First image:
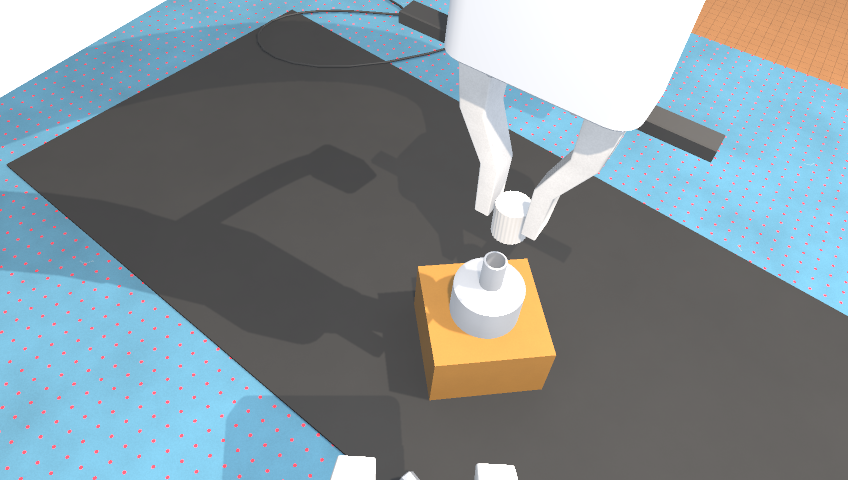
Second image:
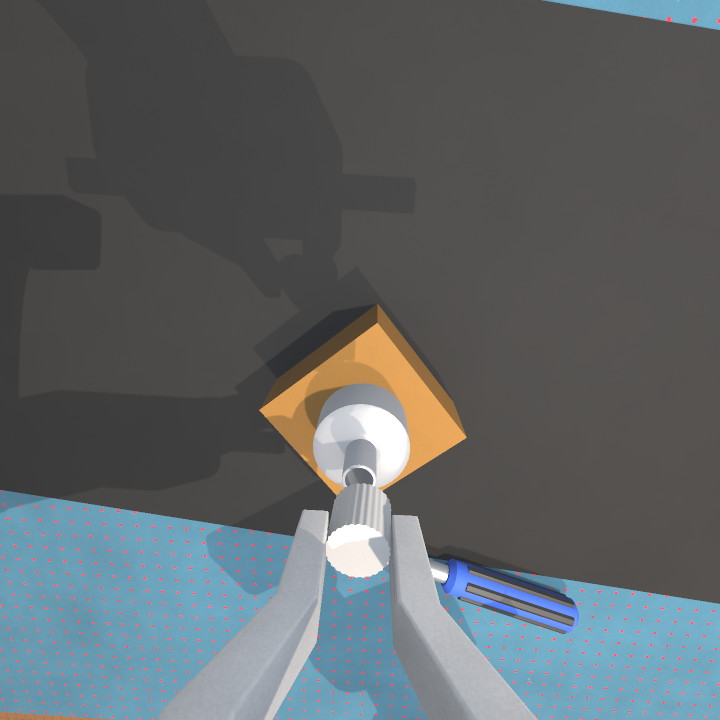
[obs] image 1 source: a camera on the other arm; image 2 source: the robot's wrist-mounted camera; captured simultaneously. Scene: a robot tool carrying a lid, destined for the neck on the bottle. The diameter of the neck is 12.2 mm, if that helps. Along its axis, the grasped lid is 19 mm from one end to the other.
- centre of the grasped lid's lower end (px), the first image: [508, 230]
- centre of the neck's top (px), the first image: [495, 260]
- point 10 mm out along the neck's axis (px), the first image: [498, 247]
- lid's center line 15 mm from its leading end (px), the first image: [513, 209]
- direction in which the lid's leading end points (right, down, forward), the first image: [-0.03, 0.66, 0.75]
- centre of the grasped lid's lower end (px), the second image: [362, 507]
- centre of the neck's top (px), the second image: [359, 480]
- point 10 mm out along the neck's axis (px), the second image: [357, 497]
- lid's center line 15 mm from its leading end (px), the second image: [358, 542]
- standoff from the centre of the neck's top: 20.3 mm
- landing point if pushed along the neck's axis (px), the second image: [364, 471]
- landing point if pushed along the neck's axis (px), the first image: [502, 257]
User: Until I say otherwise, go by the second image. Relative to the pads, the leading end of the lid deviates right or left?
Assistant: right
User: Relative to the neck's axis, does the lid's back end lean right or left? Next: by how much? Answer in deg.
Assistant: left, 2°
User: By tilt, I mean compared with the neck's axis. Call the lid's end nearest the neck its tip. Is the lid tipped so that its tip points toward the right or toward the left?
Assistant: Its tip points toward the right.
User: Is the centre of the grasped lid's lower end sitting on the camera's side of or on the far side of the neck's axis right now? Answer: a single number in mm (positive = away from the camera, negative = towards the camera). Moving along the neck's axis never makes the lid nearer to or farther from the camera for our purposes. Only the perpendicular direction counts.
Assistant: -3.8
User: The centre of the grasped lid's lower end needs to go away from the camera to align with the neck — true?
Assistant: yes
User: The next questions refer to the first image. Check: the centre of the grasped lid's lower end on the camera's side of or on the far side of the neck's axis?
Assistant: far side
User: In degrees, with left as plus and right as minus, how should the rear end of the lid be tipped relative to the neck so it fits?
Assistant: -2°
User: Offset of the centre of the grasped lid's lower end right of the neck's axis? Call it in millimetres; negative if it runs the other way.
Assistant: +2.7
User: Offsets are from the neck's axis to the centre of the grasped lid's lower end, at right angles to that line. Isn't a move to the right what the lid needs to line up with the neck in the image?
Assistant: No
